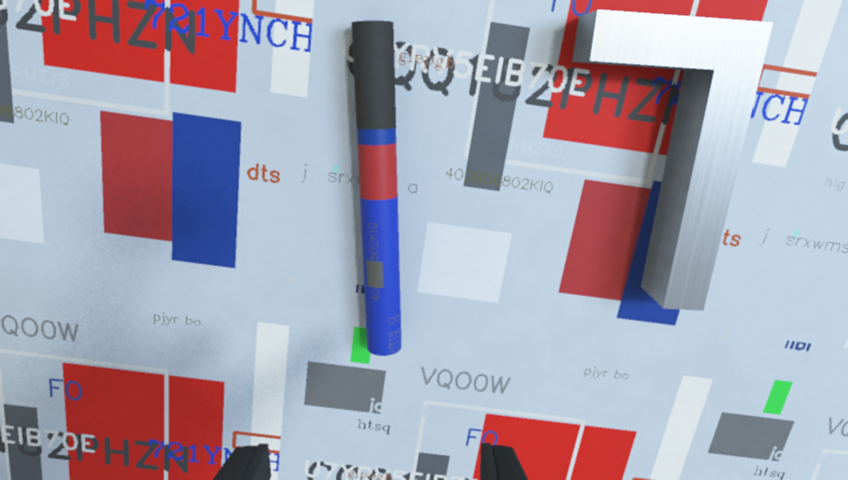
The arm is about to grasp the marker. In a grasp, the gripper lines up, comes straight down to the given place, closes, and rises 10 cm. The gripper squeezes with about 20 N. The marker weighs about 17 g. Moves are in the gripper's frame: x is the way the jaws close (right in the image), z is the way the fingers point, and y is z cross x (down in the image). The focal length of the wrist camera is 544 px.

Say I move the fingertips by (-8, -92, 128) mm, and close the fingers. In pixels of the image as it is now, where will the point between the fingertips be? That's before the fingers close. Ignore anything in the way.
(374, 43)

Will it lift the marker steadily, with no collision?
Yes.
